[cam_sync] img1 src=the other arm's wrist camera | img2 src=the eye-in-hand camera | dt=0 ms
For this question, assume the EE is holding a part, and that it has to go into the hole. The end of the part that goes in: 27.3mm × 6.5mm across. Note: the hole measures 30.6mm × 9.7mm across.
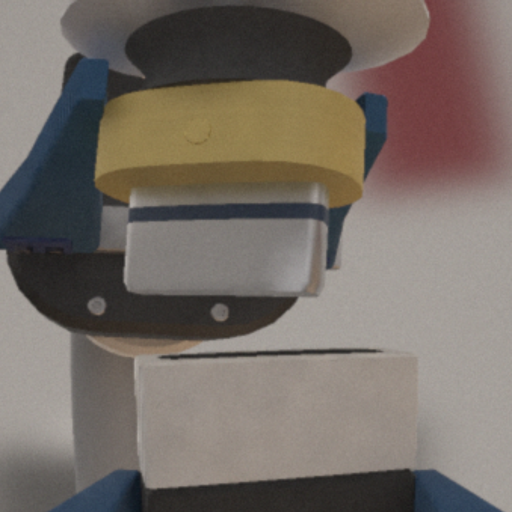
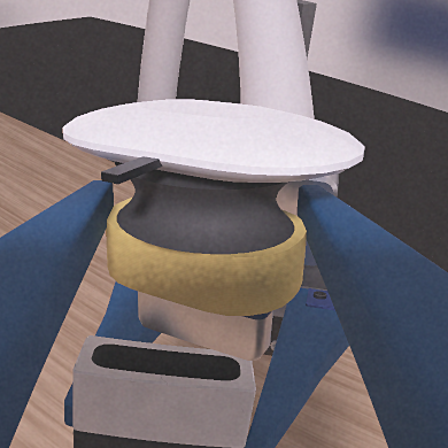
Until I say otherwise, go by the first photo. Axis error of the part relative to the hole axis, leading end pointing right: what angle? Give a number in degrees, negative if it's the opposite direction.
-4

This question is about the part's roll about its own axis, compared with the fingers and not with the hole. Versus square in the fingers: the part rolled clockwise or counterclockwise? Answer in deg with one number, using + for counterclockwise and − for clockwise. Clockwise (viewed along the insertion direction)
-28

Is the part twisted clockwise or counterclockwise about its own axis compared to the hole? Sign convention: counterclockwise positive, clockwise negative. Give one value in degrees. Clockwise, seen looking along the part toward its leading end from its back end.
-28

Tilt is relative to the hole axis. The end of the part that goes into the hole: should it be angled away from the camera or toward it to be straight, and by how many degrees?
Away from the camera, 5°

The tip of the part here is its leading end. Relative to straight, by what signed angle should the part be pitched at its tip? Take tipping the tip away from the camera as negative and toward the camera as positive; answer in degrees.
-5°

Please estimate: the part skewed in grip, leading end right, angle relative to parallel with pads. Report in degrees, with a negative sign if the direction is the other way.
0

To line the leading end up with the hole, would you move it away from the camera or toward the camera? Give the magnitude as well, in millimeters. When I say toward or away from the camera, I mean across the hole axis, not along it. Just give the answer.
toward, 0.6 mm

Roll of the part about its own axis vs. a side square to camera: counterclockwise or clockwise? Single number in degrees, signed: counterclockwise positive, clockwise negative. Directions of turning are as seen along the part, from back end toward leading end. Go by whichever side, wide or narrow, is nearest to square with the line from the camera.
-19

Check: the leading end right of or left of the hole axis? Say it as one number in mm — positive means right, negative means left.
-6.7

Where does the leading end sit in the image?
[221, 292]

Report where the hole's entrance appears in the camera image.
[272, 353]

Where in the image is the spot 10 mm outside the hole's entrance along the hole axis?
[271, 278]

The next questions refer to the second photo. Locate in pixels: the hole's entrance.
[166, 362]

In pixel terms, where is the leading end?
[201, 336]

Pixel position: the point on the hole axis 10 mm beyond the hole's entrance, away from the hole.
[170, 320]

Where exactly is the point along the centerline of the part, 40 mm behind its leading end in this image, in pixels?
[205, 135]

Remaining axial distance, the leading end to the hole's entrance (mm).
8.2 mm

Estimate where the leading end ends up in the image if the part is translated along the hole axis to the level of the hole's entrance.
[197, 370]

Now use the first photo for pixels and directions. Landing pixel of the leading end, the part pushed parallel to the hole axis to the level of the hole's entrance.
[222, 353]
